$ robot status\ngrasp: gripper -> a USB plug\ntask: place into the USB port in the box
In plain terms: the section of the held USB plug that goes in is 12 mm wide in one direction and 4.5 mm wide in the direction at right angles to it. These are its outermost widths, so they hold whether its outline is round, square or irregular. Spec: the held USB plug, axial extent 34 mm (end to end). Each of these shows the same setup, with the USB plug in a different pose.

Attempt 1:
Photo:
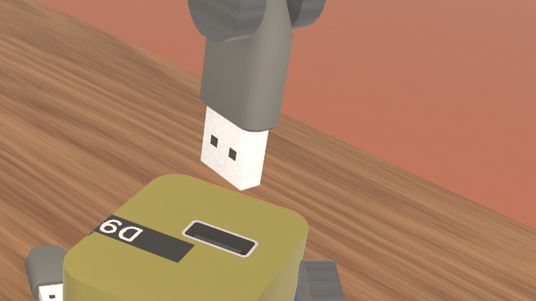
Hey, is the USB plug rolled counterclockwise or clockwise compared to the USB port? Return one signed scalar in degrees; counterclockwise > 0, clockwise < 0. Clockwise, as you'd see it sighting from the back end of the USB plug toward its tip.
-28

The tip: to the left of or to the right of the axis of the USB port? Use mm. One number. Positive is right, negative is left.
0.1

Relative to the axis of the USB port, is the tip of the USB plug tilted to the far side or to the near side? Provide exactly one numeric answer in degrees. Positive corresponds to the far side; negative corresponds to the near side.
0

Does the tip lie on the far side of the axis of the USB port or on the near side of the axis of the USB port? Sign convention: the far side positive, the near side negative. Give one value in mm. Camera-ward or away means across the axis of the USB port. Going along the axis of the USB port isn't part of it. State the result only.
-0.1

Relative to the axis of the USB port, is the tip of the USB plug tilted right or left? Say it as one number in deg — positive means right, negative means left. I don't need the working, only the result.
0

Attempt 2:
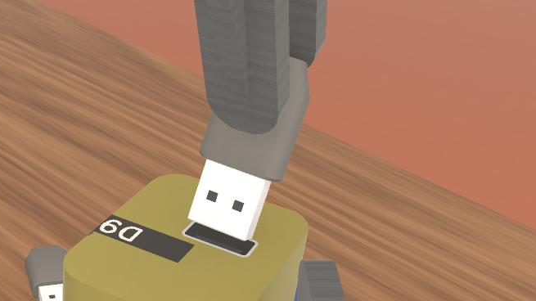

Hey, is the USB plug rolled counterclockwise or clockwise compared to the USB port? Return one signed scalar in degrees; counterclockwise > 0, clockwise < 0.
0

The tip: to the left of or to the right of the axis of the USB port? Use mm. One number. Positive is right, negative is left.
-0.3

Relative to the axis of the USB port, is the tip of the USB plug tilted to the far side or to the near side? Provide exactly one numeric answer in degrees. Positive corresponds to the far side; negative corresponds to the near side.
-23

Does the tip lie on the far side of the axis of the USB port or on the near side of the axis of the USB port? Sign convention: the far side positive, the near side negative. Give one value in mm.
0.1

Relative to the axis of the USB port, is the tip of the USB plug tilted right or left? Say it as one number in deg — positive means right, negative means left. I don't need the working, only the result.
-10

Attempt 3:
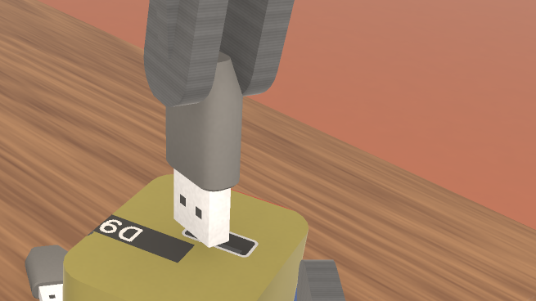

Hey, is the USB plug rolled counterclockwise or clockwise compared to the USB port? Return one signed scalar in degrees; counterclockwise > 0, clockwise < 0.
-31

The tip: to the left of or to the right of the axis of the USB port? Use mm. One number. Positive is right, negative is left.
-3.7

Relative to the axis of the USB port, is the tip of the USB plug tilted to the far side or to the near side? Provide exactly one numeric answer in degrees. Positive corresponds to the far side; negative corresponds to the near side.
-2

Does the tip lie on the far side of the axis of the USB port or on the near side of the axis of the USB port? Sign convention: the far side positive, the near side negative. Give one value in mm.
-3.1

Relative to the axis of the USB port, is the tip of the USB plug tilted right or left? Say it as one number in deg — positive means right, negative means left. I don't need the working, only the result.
5

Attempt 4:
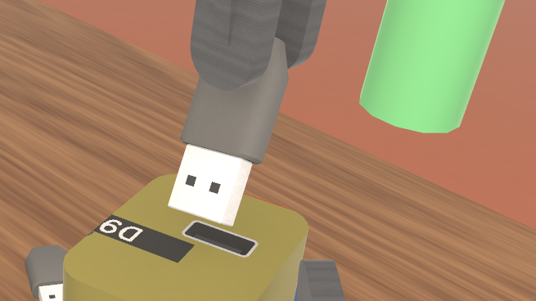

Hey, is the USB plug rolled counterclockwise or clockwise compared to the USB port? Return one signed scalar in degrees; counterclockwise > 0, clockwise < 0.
-13

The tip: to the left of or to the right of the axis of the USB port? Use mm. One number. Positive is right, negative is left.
-4.2

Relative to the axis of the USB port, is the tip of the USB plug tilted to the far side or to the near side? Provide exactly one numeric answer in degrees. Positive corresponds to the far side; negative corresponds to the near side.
-32

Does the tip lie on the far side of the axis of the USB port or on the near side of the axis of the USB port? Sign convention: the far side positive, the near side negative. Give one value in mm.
-3.8

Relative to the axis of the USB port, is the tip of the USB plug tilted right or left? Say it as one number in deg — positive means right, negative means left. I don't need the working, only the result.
-10

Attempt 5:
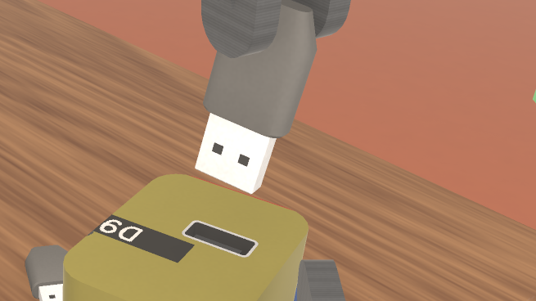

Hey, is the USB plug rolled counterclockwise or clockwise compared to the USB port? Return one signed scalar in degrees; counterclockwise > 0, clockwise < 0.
-1

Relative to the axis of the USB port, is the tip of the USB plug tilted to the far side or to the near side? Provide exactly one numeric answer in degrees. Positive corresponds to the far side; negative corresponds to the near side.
-4

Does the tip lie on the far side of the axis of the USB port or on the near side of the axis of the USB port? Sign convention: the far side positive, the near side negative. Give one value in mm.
3.7

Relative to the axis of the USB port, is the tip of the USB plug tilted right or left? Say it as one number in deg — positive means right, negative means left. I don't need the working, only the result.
-8

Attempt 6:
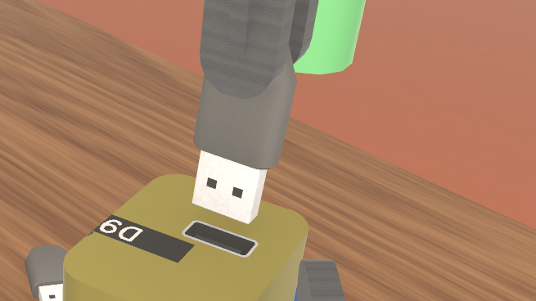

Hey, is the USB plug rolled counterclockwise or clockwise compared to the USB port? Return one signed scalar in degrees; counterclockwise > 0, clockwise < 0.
0

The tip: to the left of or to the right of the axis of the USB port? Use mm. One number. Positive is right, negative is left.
0.1

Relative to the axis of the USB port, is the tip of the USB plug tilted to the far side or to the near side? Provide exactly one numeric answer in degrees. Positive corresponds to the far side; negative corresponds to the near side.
-3

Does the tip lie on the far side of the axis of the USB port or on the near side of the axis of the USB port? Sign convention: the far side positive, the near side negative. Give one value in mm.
4.4

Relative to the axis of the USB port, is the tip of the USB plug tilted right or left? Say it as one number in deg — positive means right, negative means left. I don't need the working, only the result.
-3

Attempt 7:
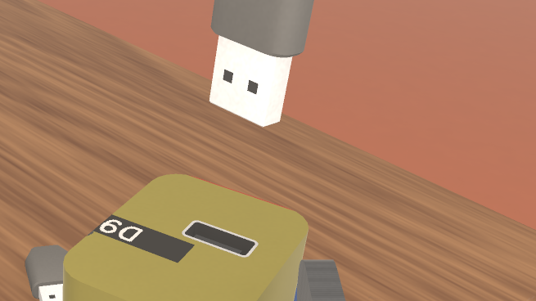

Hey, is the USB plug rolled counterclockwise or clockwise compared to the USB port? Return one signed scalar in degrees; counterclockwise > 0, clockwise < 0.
-18

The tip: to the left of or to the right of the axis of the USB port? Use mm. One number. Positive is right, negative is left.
1.1

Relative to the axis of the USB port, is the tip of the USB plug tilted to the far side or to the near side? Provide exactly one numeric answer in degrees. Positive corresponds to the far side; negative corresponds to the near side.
-4

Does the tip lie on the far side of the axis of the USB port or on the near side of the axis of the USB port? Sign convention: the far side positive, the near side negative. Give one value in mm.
-4.7

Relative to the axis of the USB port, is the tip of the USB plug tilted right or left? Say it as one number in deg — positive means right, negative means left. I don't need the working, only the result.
-1
